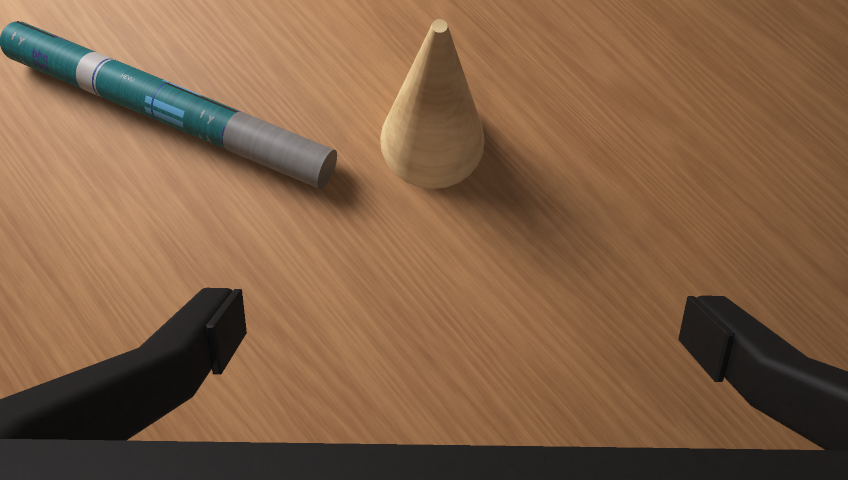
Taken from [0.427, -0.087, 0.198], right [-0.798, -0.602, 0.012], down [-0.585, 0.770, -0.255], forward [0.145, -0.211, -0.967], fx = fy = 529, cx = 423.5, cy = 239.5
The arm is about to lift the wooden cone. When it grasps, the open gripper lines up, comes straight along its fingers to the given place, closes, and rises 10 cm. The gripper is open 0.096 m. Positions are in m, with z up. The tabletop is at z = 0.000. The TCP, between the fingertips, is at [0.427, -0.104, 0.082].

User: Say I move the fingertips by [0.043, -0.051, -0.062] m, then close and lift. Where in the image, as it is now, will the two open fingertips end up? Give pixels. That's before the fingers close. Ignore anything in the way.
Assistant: [303, 149] and [567, 154]

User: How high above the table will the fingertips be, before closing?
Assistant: 0.020 m

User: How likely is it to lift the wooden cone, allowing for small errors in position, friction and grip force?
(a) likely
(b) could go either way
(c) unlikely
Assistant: c
